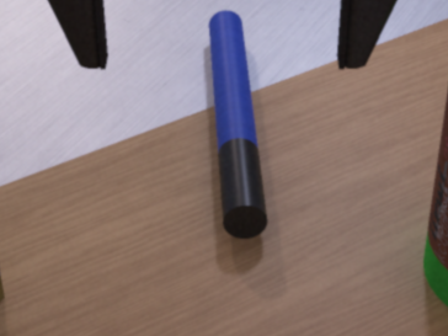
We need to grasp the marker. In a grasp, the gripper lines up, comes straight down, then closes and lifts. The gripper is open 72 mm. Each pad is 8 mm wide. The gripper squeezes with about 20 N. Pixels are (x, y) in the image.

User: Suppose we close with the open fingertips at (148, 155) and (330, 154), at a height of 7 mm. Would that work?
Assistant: Yes
